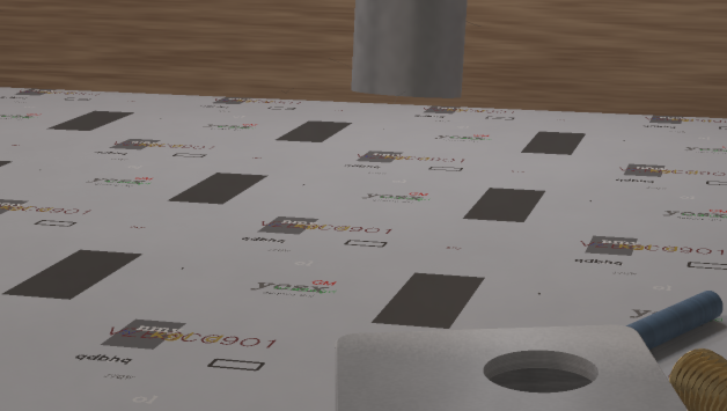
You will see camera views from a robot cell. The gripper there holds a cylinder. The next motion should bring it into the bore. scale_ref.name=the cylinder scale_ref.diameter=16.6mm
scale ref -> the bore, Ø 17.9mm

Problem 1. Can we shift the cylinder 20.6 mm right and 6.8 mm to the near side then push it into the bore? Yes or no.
No. Swing the cylinder's rear end 4° left and 7° to the near side, pivoting on its tip. Then make that move, and push it straight in.
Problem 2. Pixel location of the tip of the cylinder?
(406, 93)
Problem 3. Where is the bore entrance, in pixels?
(540, 370)
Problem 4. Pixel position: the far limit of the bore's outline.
(538, 350)
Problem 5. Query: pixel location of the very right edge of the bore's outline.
(598, 370)
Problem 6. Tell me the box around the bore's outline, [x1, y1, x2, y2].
[483, 350, 598, 392]
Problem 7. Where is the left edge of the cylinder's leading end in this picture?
(351, 90)
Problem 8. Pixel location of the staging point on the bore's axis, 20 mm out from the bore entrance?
(542, 246)
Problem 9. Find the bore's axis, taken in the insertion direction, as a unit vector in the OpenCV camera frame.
[0.00, 0.96, 0.30]
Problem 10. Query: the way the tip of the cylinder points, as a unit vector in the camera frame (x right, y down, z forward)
[-0.06, 0.98, 0.18]
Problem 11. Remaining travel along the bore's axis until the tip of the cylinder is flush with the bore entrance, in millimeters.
42.0 mm
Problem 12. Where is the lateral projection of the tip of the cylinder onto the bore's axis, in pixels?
(545, 102)
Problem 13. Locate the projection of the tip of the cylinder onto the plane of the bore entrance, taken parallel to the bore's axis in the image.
(409, 354)
